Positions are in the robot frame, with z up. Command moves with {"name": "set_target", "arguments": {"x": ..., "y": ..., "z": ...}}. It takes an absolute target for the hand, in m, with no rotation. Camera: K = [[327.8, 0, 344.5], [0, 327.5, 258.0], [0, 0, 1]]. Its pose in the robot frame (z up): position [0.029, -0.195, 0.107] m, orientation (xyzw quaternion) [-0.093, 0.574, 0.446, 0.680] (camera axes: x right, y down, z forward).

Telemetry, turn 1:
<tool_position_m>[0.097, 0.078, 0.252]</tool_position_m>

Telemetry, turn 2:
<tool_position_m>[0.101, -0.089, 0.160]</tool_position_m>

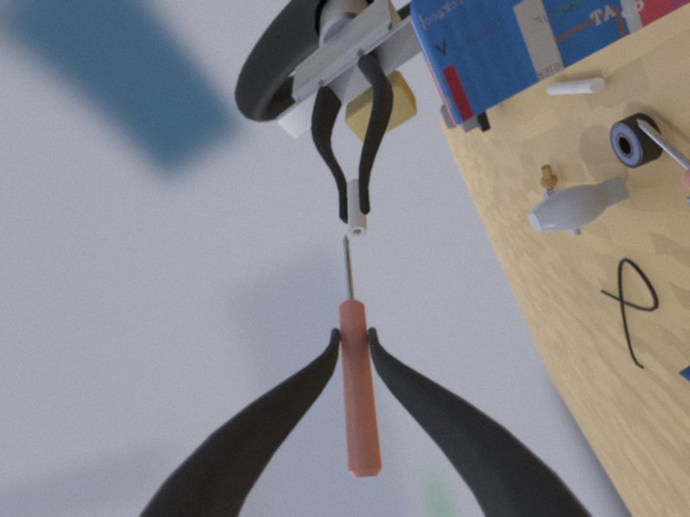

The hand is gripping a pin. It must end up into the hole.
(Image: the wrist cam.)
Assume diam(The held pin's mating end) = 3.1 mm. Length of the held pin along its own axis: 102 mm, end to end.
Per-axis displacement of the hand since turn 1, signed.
[0.004, -0.167, -0.092]
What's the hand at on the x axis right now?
0.101
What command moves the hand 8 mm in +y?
{"name": "set_target", "arguments": {"x": 0.101, "y": -0.081, "z": 0.160}}
